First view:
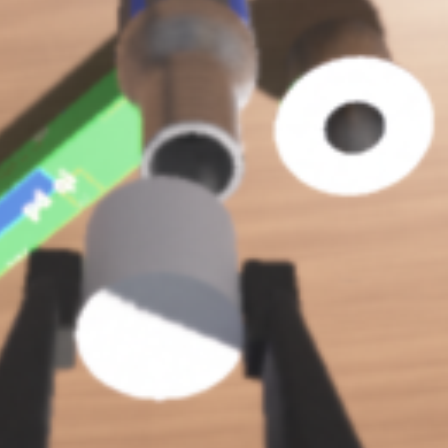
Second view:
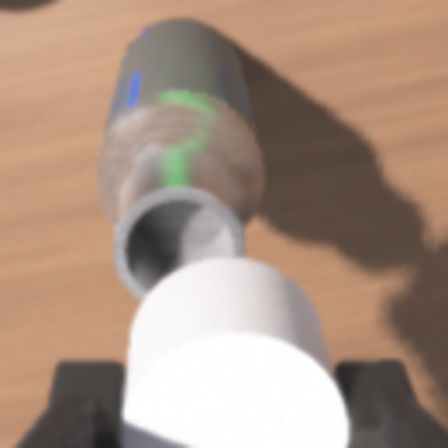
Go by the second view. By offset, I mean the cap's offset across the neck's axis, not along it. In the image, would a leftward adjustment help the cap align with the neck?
Yes

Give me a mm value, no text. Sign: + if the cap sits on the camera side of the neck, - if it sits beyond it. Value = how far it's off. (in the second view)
-3.2

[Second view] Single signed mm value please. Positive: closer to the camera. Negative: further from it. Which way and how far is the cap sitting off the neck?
-3.2
